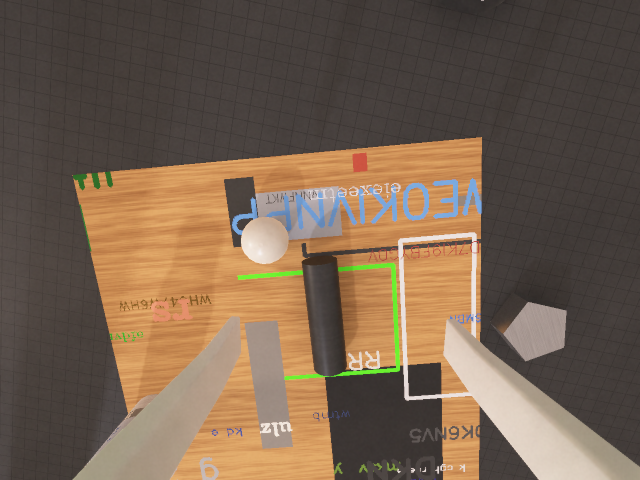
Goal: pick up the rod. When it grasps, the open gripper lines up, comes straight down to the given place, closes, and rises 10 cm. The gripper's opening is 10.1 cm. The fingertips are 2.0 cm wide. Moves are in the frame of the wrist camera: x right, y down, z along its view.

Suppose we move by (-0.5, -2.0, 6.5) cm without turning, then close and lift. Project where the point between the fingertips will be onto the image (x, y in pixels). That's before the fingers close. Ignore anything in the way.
(328, 278)

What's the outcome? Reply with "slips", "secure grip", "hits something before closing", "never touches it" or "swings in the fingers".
secure grip

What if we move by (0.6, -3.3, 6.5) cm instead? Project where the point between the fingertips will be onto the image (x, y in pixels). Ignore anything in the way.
(343, 261)

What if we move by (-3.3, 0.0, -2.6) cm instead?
(267, 355)

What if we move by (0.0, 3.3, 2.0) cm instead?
(339, 385)

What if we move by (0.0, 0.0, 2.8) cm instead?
(339, 321)

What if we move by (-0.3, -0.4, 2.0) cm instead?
(334, 319)

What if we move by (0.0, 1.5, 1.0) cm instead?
(341, 358)

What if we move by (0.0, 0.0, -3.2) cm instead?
(348, 361)

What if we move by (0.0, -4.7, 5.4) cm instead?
(336, 241)
